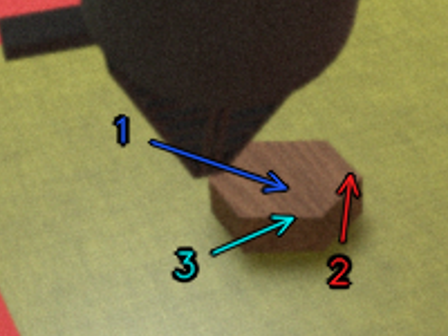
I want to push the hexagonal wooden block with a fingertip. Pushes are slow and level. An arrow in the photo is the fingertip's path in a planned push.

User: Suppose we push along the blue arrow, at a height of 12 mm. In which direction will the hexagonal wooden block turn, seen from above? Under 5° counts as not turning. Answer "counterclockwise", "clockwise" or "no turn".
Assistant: no turn
